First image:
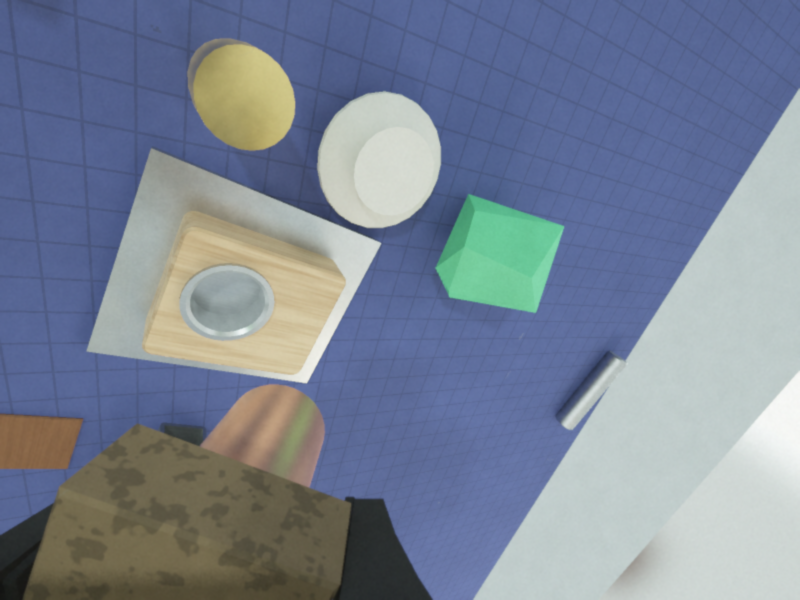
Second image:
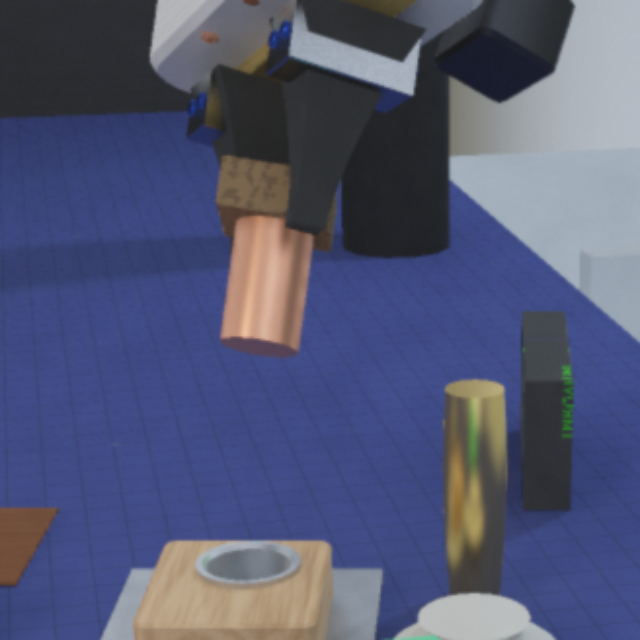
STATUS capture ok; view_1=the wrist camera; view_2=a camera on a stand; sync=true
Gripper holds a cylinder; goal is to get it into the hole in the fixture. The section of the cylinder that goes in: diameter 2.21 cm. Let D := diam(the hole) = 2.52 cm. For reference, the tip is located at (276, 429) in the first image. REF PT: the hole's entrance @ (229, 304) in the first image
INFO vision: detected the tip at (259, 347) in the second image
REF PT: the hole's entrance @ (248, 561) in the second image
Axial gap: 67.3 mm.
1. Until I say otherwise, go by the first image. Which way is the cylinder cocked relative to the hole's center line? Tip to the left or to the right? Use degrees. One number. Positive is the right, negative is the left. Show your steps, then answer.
Tip at (276, 429)
30 mm back along its center line: (223, 528)
If it were straight, that would be at (305, 559)
The difference has a component of 76.2 px to the left
At about 6.75 px/mm, that's 76.2 / 6.75 = 11.3 mm
Its rear end leans asin(11.3 / 30) = 22° that way, so its tip points to the right
Final answer: 22
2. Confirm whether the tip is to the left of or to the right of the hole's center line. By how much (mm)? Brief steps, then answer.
Tip at (276, 429), hole at (229, 304)
Gap along the axis ≈ 67.3 mm
Pushed straight in, it lands at (245, 289)
Its miss has a component of 18.8 px to the right
Scale that way ≈ 2.98 px/mm
Offset = 18.8 / 2.98 = 6.3 mm
Final answer: 6.3 mm right
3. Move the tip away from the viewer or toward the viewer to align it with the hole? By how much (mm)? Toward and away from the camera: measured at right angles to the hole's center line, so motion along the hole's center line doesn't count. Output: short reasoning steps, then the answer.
The first image: tip at (276, 429), hole at (229, 304)
The second image: tip at (259, 347), hole at (248, 561)
Let g be the gap along the axis, d the offset away from the first image's camera, and s the offset to the right in the first image
s ≈ 6.3 mm
In the first image it looks 29.8 mm out along the axis: 0.51 g + 0.86 d - 0.03 s = 29.8
In the second image it looks 60.0 mm out along the axis: 0.92 g - 0.13 d - 0.38 s = 60.0
Solving: g = 67.1 mm, d = -4.9 mm
Final answer: 4.9 mm away
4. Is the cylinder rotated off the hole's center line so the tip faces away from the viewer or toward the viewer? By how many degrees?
22 deg away
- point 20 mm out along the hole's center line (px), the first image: (233, 336)
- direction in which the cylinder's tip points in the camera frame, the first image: [-0.02, -0.20, 0.98]
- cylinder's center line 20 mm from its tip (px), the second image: (268, 277)
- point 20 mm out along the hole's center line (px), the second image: (244, 499)
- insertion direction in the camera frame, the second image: [0.00, 0.89, 0.46]
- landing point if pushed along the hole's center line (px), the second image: (272, 565)
